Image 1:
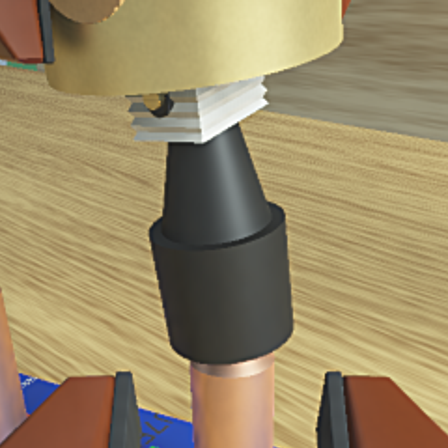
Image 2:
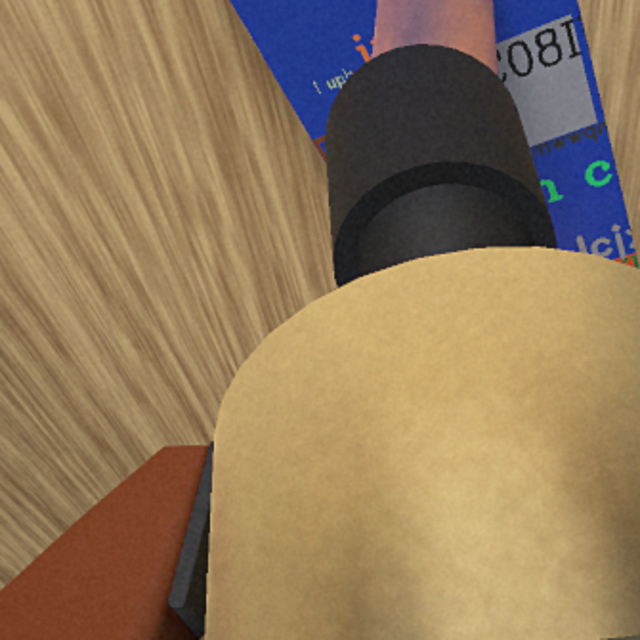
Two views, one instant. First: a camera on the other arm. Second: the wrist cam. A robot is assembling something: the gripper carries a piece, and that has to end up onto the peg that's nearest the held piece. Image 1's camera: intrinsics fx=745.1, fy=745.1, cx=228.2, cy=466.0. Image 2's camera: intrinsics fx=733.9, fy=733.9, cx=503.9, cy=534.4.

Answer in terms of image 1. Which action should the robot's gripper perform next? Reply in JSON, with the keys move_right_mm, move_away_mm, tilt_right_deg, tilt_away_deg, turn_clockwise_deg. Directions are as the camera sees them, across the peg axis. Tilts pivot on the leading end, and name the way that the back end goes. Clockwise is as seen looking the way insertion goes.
{"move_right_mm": 0.0, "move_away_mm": -1.8, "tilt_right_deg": 6, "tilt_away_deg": 4, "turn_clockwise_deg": 0}
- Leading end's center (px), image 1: (231, 332)
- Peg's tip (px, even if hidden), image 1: (231, 348)
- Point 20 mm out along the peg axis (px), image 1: (229, 249)
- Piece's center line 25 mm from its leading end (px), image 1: (214, 208)
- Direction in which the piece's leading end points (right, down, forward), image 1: [0.12, 0.78, 0.62]
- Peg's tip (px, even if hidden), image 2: (434, 127)
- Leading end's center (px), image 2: (425, 149)
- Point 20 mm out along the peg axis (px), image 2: (432, 226)
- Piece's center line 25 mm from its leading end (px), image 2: (450, 282)
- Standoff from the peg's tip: 3 mm
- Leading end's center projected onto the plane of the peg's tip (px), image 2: (425, 137)
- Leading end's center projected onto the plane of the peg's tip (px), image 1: (231, 344)
